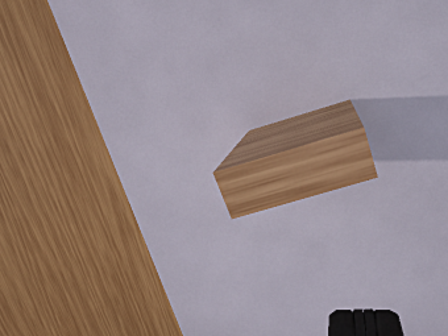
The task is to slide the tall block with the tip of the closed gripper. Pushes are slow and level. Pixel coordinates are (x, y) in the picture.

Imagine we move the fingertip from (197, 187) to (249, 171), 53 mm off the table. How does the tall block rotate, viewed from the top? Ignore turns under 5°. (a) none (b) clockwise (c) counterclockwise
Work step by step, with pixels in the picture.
In the picture, it goes mostly right.
The center of mass is at (300, 149). Projected to the push's height, it's at (299, 157).
The push's line passes through the center of mass.
Pushing right, through the center of mass, slides it with almost no turn.
Answer: a
